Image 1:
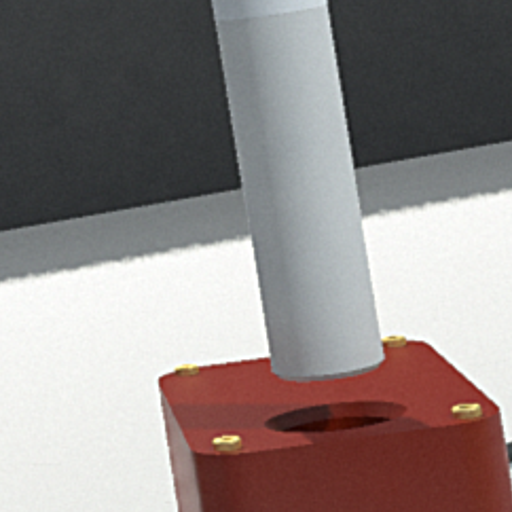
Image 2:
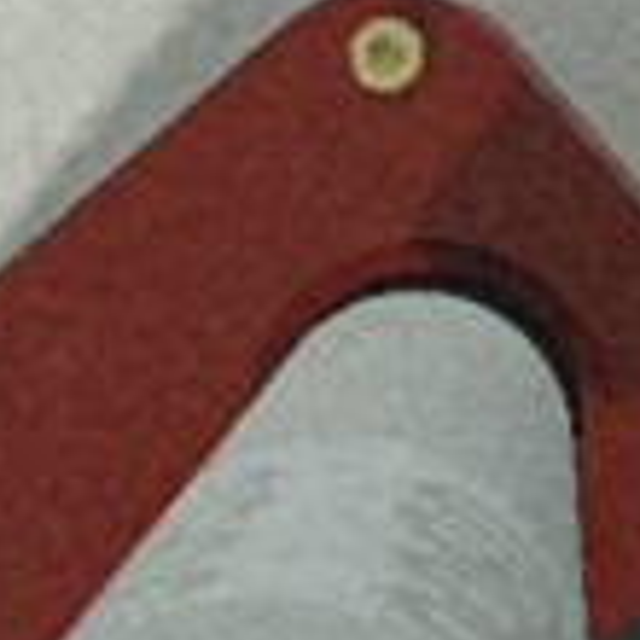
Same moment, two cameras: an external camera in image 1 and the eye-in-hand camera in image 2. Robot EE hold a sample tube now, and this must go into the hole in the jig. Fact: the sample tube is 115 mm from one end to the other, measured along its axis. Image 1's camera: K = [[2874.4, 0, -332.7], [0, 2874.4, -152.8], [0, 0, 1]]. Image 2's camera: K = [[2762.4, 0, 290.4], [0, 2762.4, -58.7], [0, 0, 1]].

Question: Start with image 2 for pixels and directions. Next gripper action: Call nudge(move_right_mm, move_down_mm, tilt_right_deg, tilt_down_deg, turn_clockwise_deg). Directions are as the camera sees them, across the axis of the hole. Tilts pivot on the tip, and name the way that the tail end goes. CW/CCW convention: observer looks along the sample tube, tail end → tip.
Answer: nudge(0.3, 0.0, 0, 0, 0)
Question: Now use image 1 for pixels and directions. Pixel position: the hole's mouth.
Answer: (335, 416)
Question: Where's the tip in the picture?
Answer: (328, 370)
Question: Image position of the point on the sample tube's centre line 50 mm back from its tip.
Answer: (277, 55)
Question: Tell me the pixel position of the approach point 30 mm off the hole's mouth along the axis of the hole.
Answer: (305, 227)
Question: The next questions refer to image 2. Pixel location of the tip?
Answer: (417, 445)
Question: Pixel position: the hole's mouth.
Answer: (429, 426)
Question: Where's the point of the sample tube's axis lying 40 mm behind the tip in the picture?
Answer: (374, 586)
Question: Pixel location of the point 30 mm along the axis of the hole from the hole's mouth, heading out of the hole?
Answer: (399, 514)
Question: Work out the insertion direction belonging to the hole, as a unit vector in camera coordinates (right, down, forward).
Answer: [0.10, 0.03, 0.99]
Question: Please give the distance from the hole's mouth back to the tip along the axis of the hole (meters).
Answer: 0.0073 m
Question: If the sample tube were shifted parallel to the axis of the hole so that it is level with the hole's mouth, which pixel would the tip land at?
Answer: (424, 427)
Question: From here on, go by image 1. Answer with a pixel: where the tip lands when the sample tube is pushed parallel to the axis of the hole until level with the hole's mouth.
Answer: (336, 416)
